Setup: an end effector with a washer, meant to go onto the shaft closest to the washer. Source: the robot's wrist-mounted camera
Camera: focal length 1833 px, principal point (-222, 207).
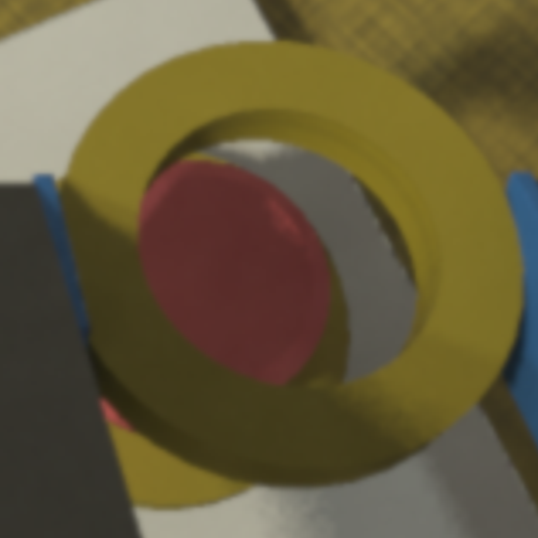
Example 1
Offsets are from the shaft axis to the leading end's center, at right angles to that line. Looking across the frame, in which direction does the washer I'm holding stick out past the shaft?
To the right.
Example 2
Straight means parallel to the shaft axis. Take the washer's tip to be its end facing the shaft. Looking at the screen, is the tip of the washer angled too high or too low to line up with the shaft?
Too low
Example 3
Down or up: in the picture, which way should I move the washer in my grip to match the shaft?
up
